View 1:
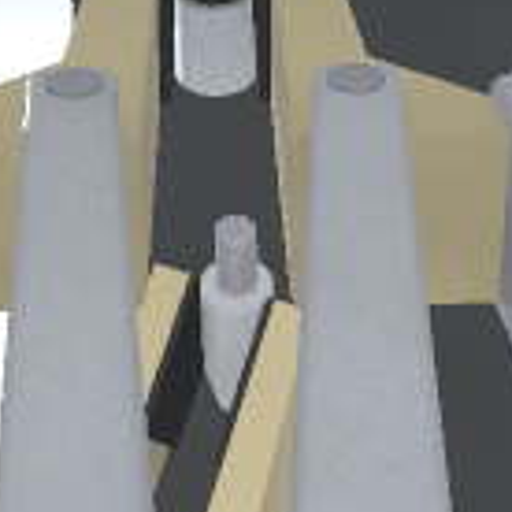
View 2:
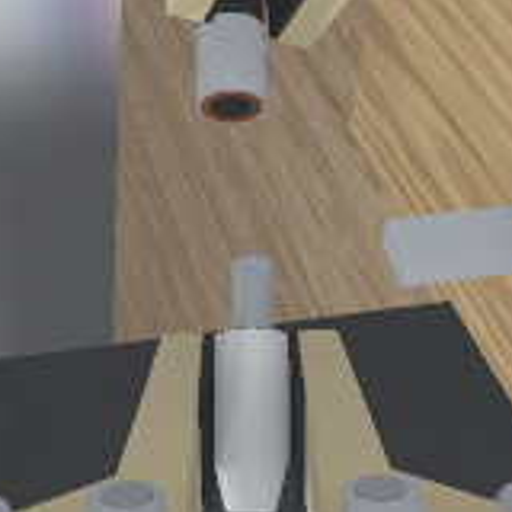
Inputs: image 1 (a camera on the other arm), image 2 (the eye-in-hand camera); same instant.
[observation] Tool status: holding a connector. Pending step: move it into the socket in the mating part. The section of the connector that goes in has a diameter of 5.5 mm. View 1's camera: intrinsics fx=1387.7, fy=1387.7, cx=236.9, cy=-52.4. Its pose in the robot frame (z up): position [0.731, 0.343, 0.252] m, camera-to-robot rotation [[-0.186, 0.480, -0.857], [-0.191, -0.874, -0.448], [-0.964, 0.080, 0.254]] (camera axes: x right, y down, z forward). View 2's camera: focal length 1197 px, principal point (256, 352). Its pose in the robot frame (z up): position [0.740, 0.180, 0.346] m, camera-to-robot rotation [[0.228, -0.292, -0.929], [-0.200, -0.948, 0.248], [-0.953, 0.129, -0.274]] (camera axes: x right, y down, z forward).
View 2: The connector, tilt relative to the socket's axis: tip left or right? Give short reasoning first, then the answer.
Tip at (253, 256)
30 mm back along its center line: (250, 482)
If it were straight, that would be at (259, 479)
The difference has a component of 8.6 px left
At about 7.89 px/mm, that's 8.6 / 7.89 = 1.1 mm
Its tail end leans asin(1.1 / 30) = 2° that way, so its tip points right
Final answer: Right

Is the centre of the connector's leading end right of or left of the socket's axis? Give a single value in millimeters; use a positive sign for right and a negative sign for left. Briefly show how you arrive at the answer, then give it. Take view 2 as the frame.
Tip at (253, 256), socket at (231, 107)
Gap along the axis ≈ 22.7 mm
Pushed straight in, it lands at (249, 104)
Its miss has a component of 17.6 px right
Scale that way ≈ 7.2 px/mm
Offset = 17.6 / 7.2 = 2.4 mm
Final answer: 2.4

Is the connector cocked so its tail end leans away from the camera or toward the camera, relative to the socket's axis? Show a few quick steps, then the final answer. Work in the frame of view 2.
If it were straight, the connector would be seen about 68° from end-on
It's seen about 73° from end-on
Its tail end leans 73 - 68 = 5° away from the camera, so its tip points toward the camera
Final answer: Away

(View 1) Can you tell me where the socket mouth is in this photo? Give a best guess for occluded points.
(216, 72)

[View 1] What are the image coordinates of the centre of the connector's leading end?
(235, 225)

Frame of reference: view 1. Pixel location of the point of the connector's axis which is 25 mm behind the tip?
(238, 353)

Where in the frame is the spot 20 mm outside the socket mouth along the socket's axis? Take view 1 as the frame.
(220, 201)

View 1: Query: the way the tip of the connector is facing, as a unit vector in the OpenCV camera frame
[-0.02, -0.82, -0.57]

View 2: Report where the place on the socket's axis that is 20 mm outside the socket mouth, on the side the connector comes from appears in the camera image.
(234, 240)

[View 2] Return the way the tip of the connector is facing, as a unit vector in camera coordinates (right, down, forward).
[0.01, -0.98, 0.21]

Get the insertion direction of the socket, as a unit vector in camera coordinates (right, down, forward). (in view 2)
[-0.03, -0.96, 0.29]

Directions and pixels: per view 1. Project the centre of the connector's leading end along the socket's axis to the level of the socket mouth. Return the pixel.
(232, 80)

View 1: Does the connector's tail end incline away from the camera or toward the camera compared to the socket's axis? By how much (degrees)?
Away, 5 degrees

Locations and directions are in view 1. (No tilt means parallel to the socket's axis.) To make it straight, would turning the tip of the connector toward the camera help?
No
